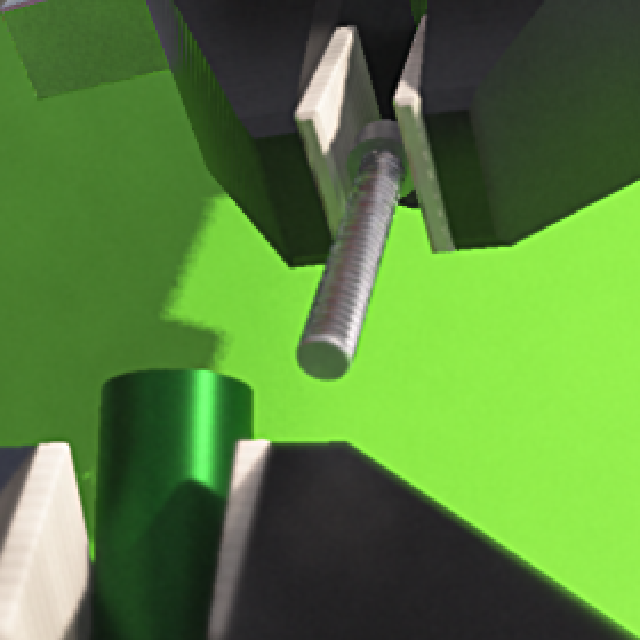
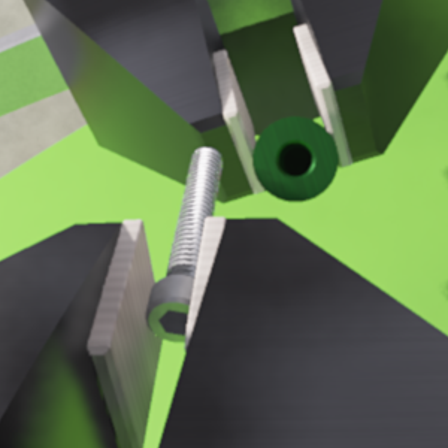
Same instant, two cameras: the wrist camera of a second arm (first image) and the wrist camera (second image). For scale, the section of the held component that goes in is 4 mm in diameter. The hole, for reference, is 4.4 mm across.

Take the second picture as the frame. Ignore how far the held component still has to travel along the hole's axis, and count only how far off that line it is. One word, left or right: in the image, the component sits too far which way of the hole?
left
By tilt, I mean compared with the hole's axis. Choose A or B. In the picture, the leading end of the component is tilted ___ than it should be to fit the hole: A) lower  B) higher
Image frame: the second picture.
B
